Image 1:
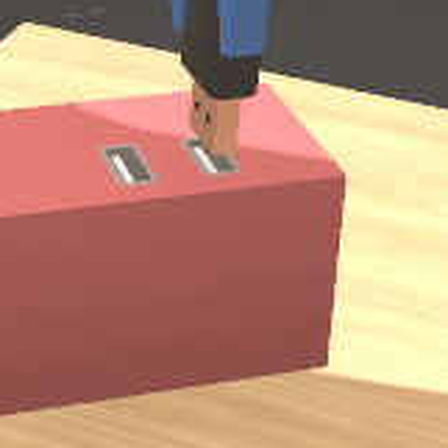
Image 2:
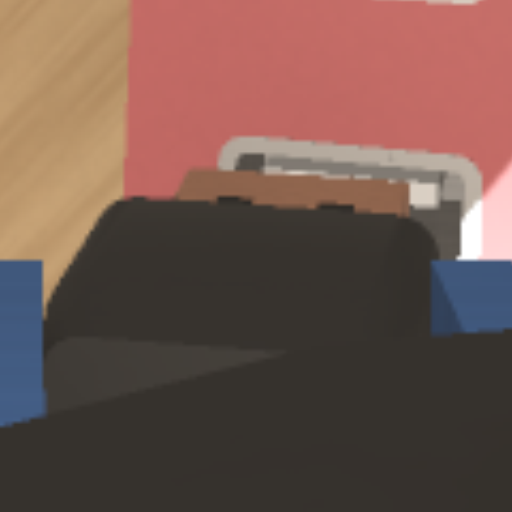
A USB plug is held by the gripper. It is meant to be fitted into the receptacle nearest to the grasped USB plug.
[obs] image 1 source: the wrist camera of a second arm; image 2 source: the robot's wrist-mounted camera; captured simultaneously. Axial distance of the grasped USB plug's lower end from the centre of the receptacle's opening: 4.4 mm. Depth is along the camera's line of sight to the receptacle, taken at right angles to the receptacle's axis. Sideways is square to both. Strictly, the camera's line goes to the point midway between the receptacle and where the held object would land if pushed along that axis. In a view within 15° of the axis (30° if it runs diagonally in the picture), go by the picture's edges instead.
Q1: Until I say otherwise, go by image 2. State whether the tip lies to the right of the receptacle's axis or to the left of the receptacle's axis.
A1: left
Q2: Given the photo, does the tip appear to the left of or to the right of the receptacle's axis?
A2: left
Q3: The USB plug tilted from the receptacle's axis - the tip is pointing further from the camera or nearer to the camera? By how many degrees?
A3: nearer, 2°
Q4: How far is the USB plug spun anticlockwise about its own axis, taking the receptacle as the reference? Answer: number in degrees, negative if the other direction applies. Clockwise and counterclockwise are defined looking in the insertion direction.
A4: 2
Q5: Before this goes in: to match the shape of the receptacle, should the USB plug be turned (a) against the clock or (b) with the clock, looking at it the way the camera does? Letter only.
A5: b
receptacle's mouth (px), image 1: [210, 155]
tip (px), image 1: [211, 139]
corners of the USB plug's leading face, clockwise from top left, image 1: [188, 125], [211, 123], [236, 154], [212, 156]
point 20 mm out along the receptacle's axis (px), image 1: [216, 54]
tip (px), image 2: [297, 213]
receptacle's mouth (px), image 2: [347, 207]
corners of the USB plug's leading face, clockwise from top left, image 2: [188, 165], [410, 180], [408, 261], [188, 245]
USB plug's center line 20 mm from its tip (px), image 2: [242, 346]
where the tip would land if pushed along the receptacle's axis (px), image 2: [308, 190]
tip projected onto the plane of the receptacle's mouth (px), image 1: [210, 161]
